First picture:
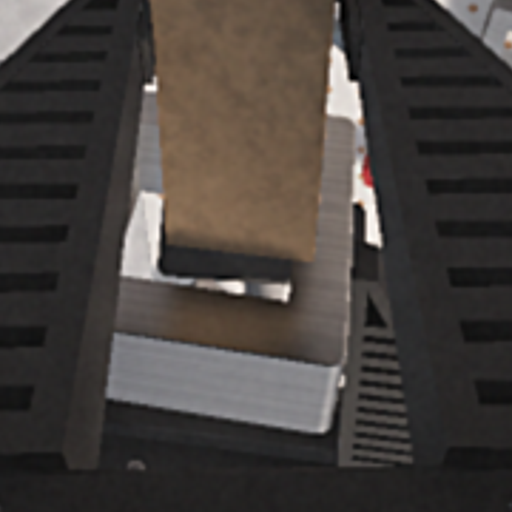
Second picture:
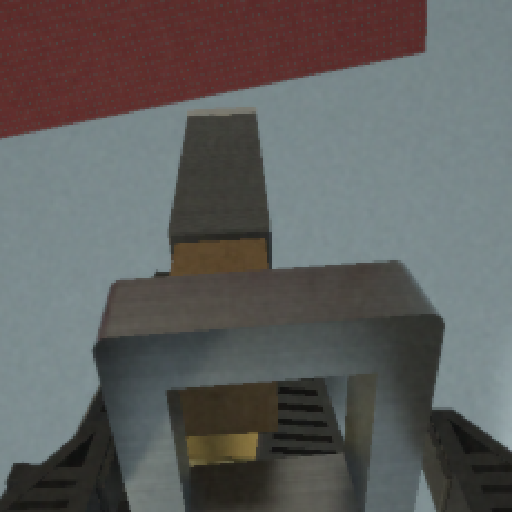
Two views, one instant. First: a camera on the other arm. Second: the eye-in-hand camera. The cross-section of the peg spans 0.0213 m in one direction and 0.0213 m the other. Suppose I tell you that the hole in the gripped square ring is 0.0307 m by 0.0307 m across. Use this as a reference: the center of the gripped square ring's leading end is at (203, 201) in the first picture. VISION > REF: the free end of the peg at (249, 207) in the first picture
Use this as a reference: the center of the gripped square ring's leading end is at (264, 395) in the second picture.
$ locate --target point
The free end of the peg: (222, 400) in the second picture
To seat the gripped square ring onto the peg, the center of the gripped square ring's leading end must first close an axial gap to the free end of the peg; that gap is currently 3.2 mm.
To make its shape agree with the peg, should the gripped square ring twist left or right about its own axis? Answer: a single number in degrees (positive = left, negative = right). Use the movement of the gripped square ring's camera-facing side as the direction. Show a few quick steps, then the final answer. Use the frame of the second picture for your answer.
Across its leading end, its midline runs from (132, 406) to (394, 385)
Matched to the peg, that would run from (132, 406) to (394, 385)
So it's rolled about 0°
Answer: 0
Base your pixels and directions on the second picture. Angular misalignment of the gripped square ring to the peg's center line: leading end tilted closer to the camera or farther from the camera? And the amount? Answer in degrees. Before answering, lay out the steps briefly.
Leading end at (264, 395)
10 mm back along its center line: (269, 428)
If it were straight, that would be at (267, 432)
The difference has a component of 3.5 px closer to the camera
At about 4.36 px/mm, that's 3.5 / 4.36 = 0.8 mm
Its rear end leans asin(0.8 / 10) = 5° that way, so its leading end points farther from the camera
Answer: 5° farther
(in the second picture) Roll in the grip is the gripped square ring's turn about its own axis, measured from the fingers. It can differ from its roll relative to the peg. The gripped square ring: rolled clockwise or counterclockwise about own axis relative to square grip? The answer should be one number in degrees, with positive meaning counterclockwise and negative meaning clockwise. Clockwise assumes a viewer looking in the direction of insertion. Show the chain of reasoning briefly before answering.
Across its leading end, its midline runs from (132, 406) to (394, 385)
Square in the fingers, that would run from (132, 406) to (394, 385)
So it's rolled about 0°
Answer: 0
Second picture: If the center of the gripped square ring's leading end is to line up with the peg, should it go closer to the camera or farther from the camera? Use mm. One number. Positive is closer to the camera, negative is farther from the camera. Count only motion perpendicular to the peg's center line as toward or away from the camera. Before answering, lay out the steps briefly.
Leading end at (264, 395), peg at (222, 400)
Gap along the axis ≈ 3.2 mm
Pushed straight on, it lands at (263, 385)
Its miss has a component of 14.3 px closer to the camera
Scale that way ≈ 4.17 px/mm
Offset = 14.3 / 4.17 = 3.4 mm
Answer: -3.4
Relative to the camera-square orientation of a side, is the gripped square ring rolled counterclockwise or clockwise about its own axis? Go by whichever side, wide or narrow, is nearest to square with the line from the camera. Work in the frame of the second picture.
clockwise
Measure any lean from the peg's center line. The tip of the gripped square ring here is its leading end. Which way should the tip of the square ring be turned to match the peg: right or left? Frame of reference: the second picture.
Right
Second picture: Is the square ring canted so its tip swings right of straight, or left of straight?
Left
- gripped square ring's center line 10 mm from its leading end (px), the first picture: (203, 239)
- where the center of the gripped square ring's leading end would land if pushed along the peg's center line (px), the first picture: (203, 187)
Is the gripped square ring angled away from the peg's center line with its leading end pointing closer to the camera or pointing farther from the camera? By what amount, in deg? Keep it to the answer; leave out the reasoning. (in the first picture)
5° closer
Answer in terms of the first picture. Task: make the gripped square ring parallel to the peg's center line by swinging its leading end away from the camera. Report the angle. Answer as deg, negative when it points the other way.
5
